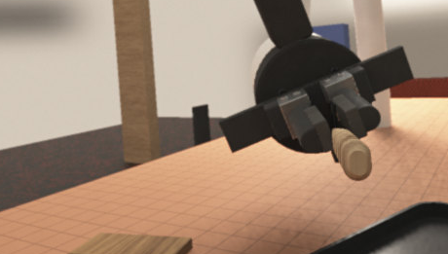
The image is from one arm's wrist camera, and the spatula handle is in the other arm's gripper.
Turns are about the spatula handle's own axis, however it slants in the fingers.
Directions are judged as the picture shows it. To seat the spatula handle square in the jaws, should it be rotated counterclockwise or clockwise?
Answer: Counterclockwise
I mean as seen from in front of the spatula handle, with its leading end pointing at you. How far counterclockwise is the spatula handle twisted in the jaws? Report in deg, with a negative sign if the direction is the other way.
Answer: -19.2
